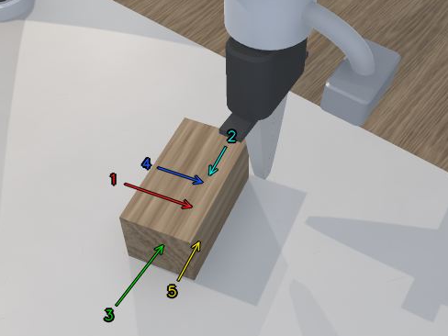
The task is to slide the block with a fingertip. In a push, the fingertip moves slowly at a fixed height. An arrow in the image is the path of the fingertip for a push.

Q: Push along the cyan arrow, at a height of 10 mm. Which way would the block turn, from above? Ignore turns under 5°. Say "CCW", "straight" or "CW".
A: straight
